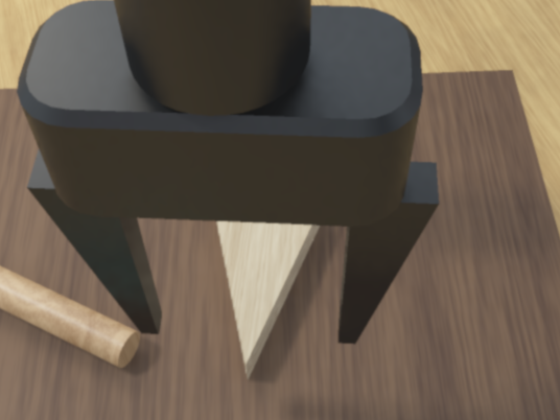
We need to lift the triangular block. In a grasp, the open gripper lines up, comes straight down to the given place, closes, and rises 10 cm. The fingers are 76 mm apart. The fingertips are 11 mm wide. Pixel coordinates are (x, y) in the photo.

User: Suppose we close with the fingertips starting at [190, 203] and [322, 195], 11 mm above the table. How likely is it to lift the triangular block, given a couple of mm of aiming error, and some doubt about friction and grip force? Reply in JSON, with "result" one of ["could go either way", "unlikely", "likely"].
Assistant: {"result": "could go either way"}
